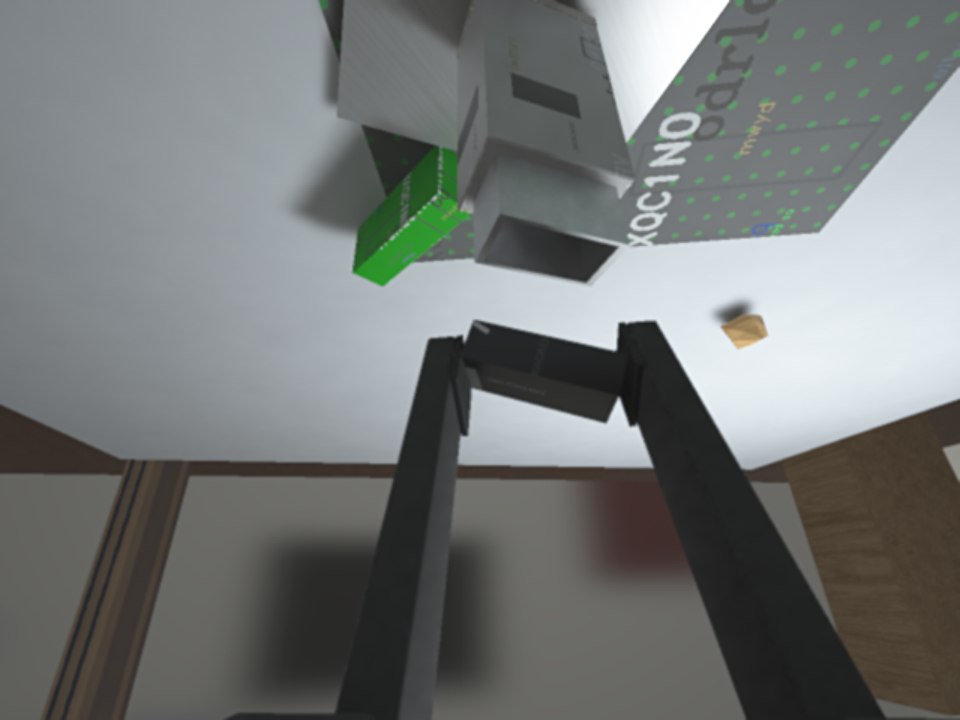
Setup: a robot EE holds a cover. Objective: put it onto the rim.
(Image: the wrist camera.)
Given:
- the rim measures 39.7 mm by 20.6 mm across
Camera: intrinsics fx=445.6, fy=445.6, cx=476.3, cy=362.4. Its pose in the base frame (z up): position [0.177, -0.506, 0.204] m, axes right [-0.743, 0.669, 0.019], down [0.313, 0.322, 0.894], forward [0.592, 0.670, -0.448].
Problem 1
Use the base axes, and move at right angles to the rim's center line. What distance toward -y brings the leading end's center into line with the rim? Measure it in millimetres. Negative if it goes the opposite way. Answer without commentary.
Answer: +11

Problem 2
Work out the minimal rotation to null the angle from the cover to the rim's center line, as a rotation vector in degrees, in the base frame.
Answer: [-10, -17, 0]

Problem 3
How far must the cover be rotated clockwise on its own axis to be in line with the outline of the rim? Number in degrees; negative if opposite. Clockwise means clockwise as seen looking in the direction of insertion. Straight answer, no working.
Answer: +26.0

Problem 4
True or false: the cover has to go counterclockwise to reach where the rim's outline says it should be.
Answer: False.

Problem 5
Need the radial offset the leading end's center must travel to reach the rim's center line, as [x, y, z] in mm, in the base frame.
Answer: [-11.5, -11.5, 0.0]

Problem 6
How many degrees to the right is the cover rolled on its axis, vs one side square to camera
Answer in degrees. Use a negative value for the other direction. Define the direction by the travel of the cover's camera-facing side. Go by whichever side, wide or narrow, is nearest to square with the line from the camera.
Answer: -6.1

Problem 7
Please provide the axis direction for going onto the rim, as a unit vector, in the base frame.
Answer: [0.00, 0.00, -1.00]

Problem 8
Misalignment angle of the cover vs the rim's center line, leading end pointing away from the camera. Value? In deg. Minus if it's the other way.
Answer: -0.2

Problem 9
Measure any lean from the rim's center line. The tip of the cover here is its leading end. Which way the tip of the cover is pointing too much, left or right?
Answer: It points too much to the right.

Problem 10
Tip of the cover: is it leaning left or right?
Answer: Right.

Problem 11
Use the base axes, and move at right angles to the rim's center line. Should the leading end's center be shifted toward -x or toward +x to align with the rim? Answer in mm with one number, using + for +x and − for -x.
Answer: -11

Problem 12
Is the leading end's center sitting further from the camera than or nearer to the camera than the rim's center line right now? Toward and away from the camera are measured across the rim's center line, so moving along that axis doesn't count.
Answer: Further

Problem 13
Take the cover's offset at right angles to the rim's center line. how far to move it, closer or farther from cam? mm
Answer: closer, 16 mm

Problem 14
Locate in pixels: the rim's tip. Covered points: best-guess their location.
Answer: (550, 254)

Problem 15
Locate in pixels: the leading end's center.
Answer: (547, 354)

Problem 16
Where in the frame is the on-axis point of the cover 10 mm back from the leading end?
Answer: (538, 384)

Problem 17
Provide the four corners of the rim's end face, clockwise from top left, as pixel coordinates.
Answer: (499, 213), (629, 245), (590, 286), (474, 262)

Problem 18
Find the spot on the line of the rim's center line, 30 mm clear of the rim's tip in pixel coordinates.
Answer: (561, 344)

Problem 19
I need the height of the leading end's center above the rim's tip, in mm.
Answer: 24

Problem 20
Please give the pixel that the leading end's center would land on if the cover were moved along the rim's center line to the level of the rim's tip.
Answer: (540, 287)
